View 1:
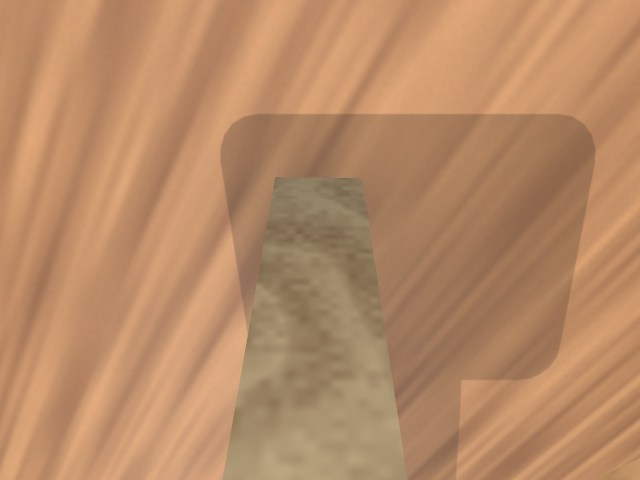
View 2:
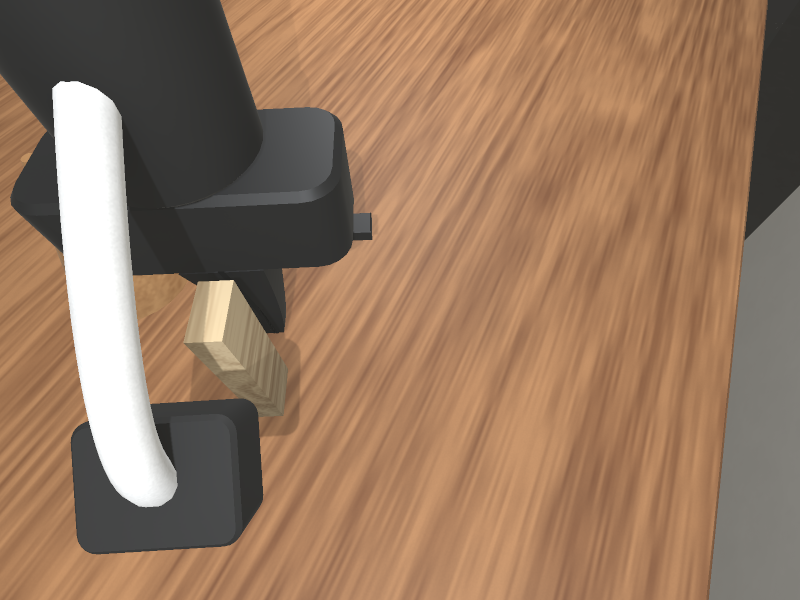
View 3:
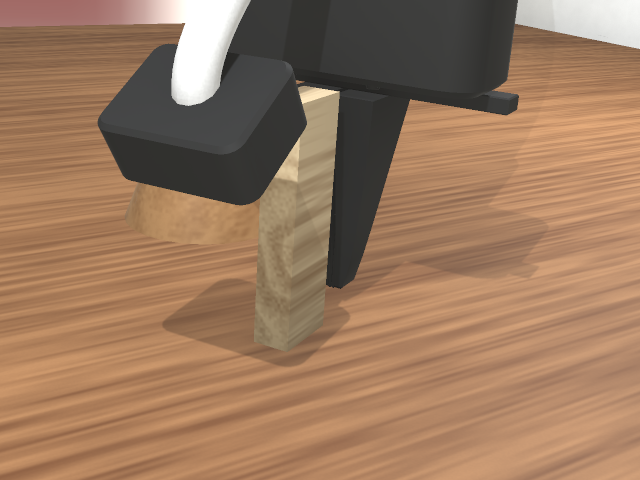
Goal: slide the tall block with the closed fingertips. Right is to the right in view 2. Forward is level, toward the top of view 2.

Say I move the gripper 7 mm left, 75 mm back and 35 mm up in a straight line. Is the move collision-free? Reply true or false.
false
